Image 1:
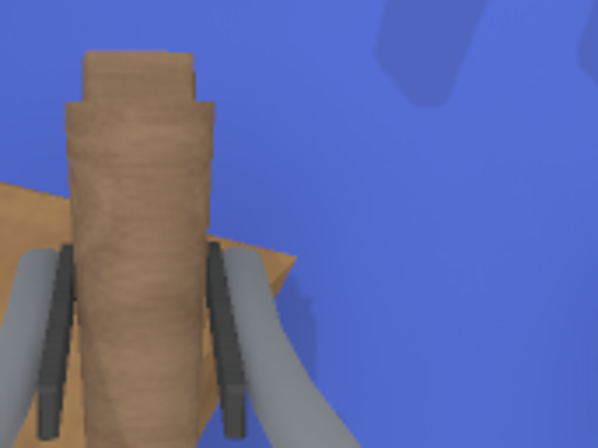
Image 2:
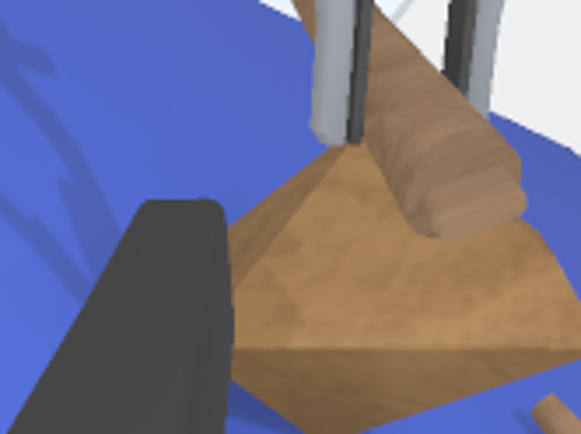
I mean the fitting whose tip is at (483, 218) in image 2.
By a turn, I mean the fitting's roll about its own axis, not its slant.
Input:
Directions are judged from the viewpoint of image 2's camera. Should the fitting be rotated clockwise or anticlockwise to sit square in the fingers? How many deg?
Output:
clockwise, 18°

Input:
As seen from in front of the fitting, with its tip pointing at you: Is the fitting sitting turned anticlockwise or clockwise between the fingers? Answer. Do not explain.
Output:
anticlockwise

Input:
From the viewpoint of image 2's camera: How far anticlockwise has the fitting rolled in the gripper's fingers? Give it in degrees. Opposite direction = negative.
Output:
18
